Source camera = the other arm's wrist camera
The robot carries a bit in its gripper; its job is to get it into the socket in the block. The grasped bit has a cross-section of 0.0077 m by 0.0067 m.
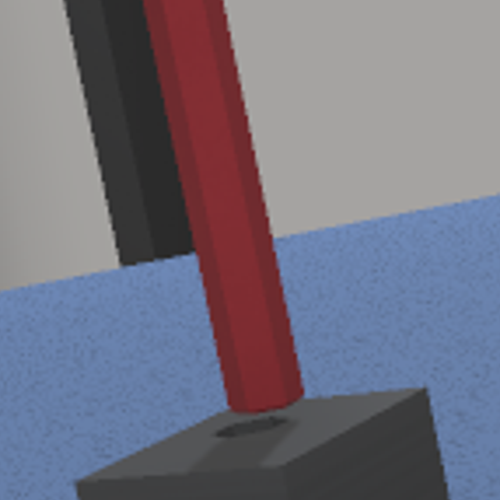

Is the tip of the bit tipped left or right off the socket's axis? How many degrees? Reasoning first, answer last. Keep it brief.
Tip at (267, 406)
30 mm back along its center line: (206, 110)
If it were straight, that would be at (206, 110)
The difference has a component of 0.0 px right
At about 10.2 px/mm, that's 0.0 / 10.2 = 0.0 mm
Its tail end leans asin(0.0 / 30) = 0° that way
Final answer: 0 deg

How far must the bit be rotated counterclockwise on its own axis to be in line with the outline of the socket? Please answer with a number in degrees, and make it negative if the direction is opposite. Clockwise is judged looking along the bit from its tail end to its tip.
-3
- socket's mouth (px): (249, 427)
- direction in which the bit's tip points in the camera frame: [0.20, 0.98, 0.08]
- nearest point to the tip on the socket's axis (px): (246, 412)
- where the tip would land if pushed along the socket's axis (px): (271, 421)
